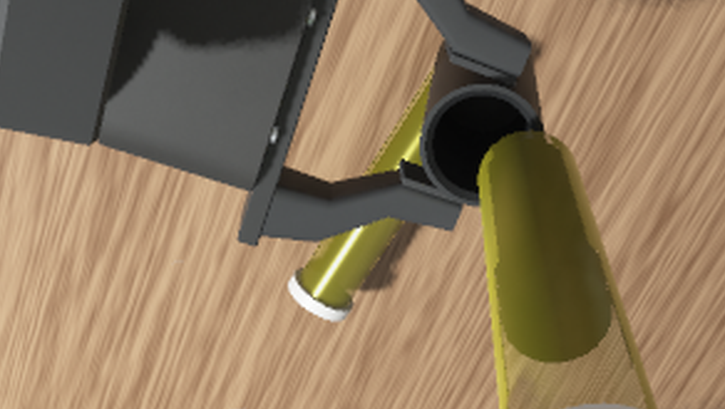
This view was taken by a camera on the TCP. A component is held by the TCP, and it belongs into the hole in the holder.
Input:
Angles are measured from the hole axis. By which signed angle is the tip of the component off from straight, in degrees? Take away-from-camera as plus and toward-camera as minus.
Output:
-2.3°
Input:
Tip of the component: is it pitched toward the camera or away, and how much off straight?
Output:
Toward, 2.3°
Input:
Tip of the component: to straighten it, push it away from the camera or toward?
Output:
Away
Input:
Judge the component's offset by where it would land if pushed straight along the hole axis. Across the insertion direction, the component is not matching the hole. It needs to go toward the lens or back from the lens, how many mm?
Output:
Toward the lens, 5.7 mm.
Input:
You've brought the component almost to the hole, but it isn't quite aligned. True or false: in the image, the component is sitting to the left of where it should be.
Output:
False
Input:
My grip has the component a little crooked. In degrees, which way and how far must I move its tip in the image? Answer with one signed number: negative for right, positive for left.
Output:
-2.5°
